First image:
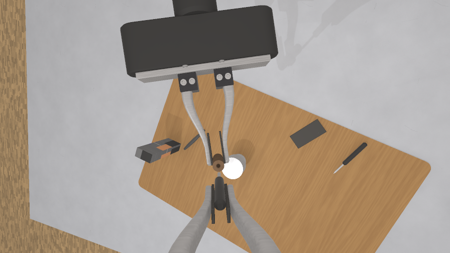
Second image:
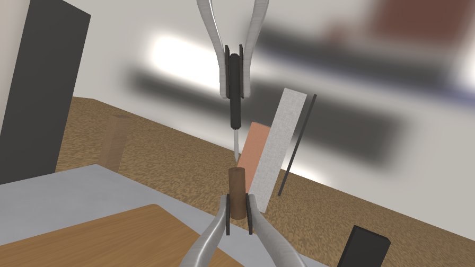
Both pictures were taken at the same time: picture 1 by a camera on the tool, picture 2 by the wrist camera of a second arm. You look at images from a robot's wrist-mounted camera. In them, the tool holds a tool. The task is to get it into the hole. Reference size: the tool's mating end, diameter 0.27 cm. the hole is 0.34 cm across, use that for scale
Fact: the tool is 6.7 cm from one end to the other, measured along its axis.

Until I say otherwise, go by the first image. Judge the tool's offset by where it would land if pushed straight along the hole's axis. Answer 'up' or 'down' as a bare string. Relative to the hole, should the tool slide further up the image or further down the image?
up
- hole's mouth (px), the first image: (218,165)
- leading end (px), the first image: (219,172)
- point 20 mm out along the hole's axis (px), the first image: (218,172)
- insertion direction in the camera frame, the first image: [-0.05, -0.07, 1.00]
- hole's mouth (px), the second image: (236,169)
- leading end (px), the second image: (236,161)
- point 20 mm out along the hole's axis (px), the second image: (235,137)
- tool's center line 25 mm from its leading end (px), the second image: (235,123)
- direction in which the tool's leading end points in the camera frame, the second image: [0.02, 0.99, 0.12]
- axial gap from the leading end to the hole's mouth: 3.5 mm
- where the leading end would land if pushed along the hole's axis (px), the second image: (236,167)
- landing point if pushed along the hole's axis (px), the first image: (218,171)
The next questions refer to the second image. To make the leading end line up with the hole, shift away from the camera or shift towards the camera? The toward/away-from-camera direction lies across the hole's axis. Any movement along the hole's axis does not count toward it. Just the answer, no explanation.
towards
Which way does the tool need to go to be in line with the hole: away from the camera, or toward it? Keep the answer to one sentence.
It needs to go toward the camera.
